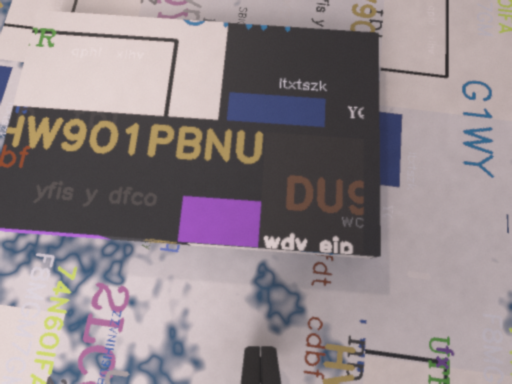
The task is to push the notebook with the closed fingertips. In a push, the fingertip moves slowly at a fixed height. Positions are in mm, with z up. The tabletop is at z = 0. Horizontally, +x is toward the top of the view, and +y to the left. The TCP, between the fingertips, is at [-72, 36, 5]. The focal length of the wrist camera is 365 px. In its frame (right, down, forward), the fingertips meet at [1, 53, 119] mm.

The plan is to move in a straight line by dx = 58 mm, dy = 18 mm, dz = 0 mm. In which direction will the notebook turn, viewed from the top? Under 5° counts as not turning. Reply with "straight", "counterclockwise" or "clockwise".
straight
